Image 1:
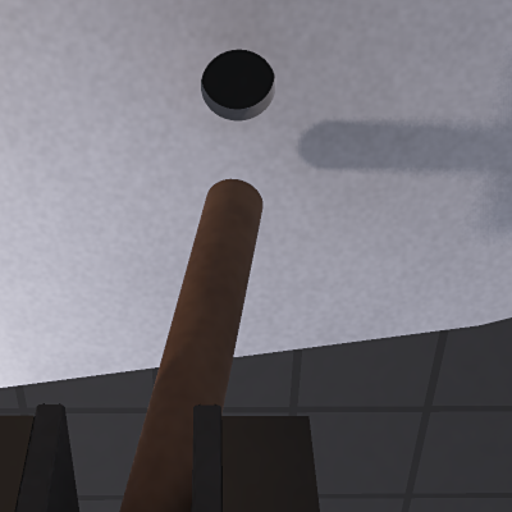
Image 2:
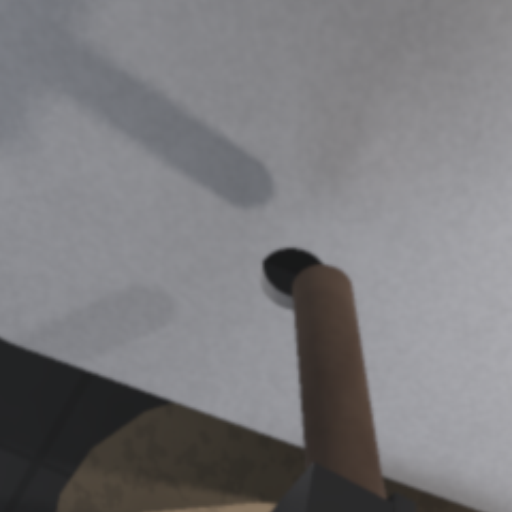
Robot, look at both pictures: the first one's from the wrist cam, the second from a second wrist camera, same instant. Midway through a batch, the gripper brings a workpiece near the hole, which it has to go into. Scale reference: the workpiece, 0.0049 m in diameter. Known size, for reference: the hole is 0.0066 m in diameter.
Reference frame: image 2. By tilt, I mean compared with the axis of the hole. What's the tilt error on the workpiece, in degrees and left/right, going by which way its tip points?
10° left
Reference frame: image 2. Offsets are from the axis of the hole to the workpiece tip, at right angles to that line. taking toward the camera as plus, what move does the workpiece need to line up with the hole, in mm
-5.5 mm
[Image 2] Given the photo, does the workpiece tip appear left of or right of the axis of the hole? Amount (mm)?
Right, 2.4 mm
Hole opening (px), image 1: (238, 86)
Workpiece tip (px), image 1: (235, 201)
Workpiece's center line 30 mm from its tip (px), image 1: (168, 481)
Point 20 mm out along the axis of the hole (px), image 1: (244, 209)
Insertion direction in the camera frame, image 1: [-0.01, -0.67, 0.74]
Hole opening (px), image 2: (294, 280)
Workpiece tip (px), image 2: (322, 288)
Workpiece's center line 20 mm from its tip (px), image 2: (342, 456)
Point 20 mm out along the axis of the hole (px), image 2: (262, 417)
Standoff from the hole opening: 9.1 mm
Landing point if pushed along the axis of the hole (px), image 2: (332, 234)
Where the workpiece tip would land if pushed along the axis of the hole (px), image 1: (232, 148)
